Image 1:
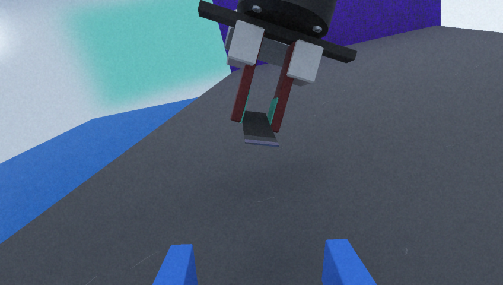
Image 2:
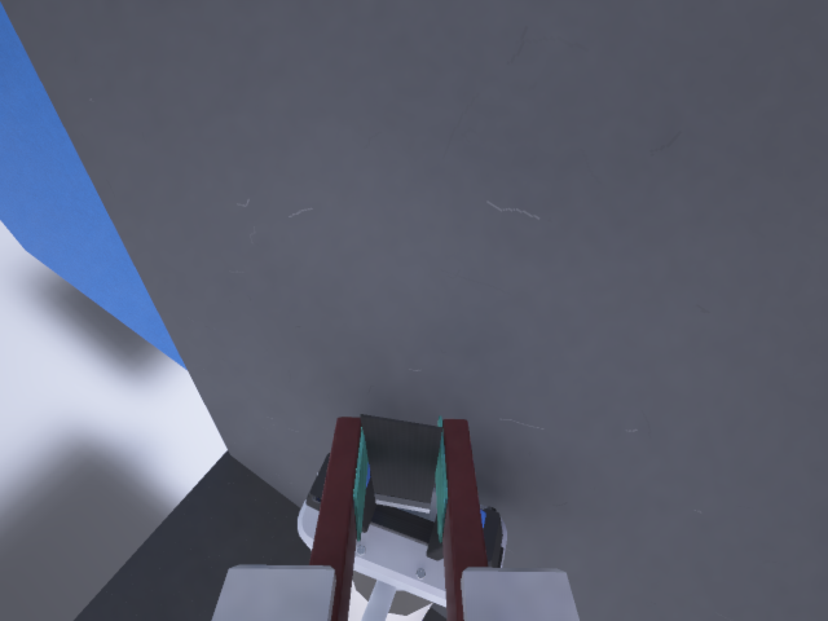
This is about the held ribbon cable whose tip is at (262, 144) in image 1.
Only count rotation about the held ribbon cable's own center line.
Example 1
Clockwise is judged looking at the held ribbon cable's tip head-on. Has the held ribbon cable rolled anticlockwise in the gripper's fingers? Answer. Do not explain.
Yes
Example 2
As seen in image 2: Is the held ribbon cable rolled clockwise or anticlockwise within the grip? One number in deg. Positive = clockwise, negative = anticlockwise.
9
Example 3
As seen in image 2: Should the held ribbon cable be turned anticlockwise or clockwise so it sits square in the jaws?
Anticlockwise
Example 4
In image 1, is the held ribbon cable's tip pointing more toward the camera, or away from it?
Toward
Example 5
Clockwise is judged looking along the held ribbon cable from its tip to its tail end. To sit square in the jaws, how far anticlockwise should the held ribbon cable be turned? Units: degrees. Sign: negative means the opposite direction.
-9
